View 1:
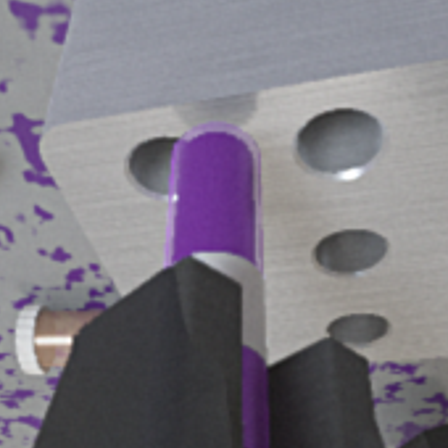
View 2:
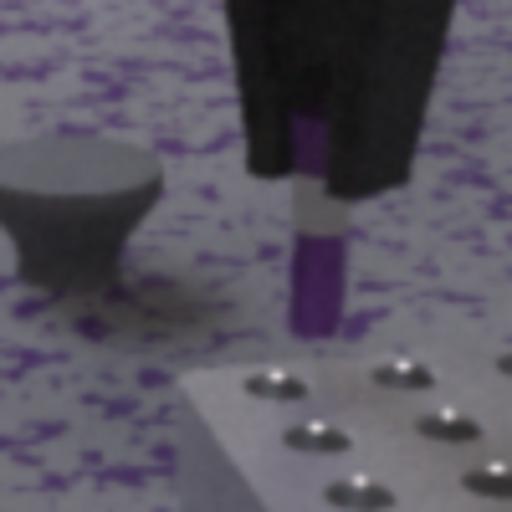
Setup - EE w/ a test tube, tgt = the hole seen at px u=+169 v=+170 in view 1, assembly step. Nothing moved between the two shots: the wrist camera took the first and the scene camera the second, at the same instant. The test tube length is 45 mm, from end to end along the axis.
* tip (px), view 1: (216, 153)
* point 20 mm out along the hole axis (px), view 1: (158, 274)
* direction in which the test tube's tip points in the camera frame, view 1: [0.04, -0.82, 0.57]
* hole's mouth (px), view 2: (278, 386)
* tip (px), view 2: (314, 334)
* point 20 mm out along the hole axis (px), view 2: (282, 290)
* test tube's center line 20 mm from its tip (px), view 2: (319, 238)
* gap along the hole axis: 0.0069 m
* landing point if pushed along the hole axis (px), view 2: (313, 367)
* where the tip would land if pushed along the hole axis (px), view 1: (218, 119)

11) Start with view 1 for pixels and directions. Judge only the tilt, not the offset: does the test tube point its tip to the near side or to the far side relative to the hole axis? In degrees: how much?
2° to the far side

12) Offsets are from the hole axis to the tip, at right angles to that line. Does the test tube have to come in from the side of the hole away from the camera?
No

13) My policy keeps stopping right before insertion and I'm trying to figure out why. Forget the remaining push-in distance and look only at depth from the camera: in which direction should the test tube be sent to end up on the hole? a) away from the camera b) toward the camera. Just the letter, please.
a
